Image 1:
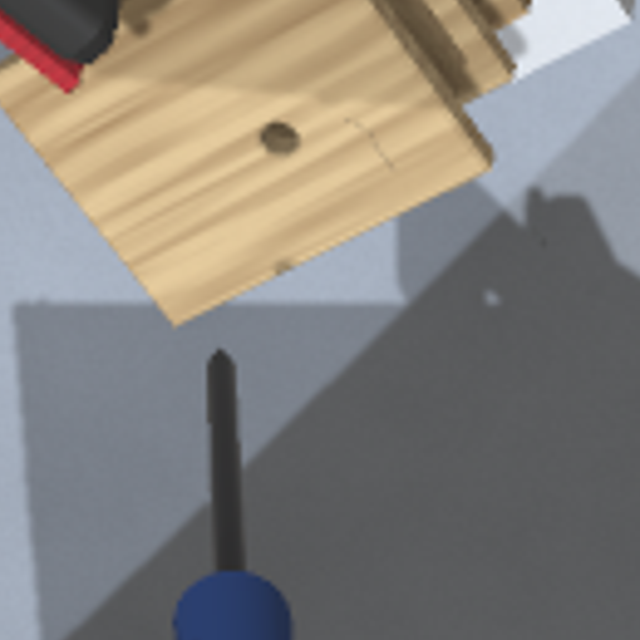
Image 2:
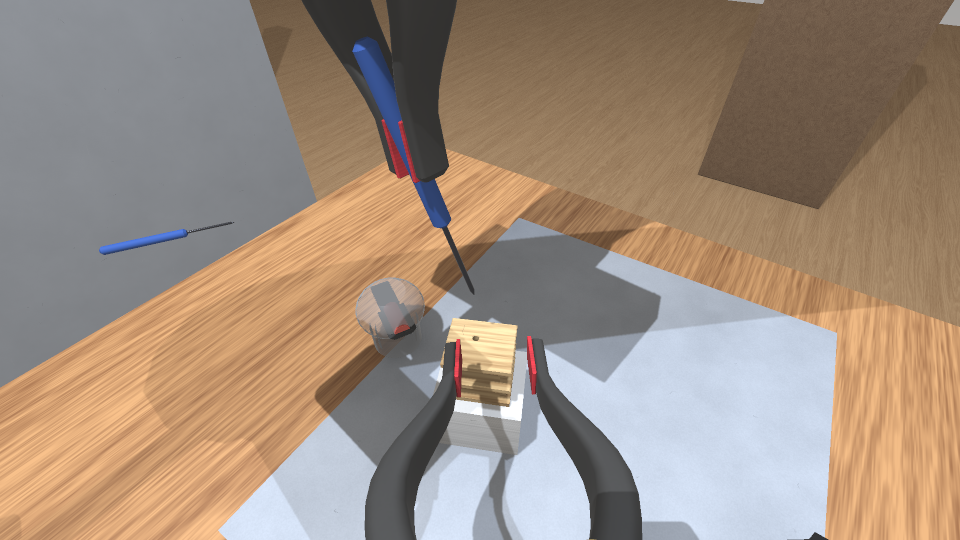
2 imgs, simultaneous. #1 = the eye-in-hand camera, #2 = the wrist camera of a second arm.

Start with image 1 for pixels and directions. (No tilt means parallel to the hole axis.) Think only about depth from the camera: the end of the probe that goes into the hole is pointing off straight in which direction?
Away from the camera

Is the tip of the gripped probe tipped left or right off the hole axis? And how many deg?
9° left

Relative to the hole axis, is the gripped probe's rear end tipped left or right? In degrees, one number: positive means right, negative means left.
9

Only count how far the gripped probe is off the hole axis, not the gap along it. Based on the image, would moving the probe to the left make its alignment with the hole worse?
No

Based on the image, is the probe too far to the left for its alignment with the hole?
No
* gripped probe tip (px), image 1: (220, 349)
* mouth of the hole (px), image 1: (278, 141)
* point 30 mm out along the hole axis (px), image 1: (200, 365)
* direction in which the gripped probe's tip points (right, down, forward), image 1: [0.01, -0.39, 0.92]
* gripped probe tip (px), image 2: (474, 294)
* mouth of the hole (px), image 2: (475, 337)
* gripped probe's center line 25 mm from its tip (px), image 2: (453, 248)
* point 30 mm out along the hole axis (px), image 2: (474, 291)
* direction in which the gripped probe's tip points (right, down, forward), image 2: [0.29, 0.71, 0.64]
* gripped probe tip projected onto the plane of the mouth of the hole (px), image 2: (475, 336)
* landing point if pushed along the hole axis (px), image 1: (288, 150)
